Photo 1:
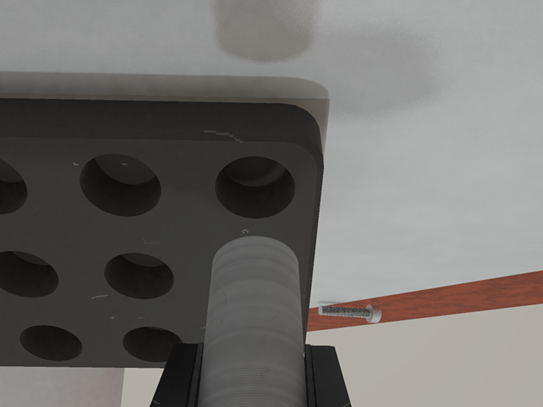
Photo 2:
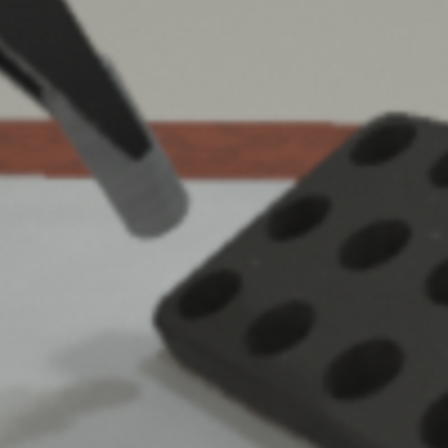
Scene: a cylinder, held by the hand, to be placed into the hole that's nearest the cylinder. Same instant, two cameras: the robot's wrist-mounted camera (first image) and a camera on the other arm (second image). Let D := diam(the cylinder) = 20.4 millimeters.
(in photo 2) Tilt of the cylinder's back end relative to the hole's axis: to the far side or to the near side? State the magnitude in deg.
far side, 0.3°
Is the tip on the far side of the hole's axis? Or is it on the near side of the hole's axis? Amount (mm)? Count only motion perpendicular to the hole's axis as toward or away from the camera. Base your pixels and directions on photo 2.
far side, 0.6 mm
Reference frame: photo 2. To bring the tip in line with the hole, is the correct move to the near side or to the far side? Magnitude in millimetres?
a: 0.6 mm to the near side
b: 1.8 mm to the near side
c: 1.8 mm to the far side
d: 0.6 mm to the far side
a
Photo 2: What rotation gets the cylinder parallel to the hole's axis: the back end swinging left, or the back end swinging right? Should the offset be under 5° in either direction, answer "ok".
ok
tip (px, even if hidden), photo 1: (255, 261)
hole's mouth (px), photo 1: (255, 189)
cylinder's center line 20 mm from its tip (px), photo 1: (254, 329)
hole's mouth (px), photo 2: (209, 294)
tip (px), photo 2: (162, 220)
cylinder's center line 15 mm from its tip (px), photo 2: (136, 177)
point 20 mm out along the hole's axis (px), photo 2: (178, 242)
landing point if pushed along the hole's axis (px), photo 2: (206, 294)
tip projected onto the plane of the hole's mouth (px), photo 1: (257, 187)
